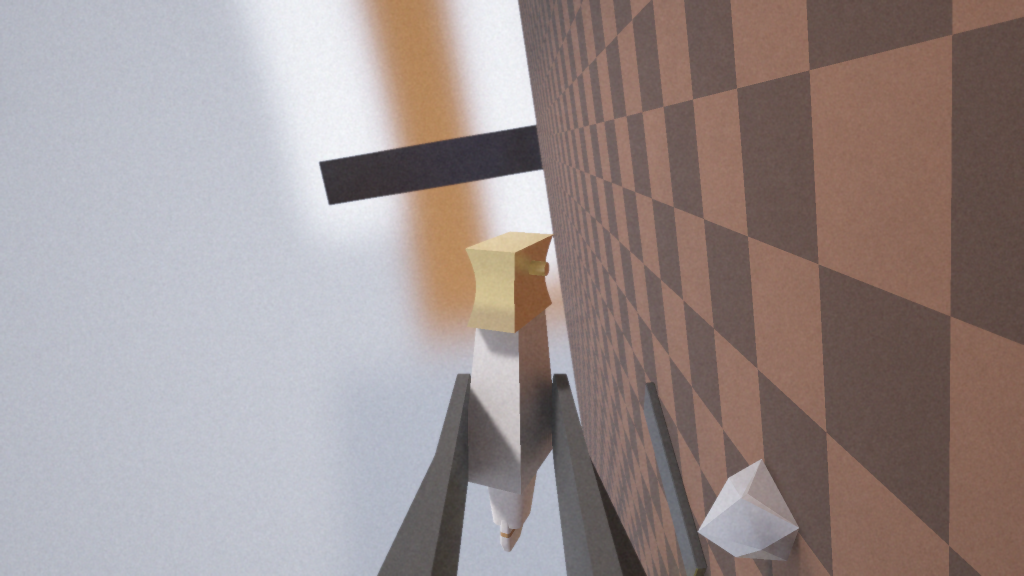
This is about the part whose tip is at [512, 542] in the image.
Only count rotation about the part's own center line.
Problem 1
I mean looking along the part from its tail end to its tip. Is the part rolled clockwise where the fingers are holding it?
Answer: Yes
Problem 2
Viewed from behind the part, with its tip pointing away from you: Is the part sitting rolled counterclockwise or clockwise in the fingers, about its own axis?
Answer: Clockwise
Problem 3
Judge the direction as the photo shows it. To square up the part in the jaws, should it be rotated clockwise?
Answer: No
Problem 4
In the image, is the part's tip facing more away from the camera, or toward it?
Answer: Away
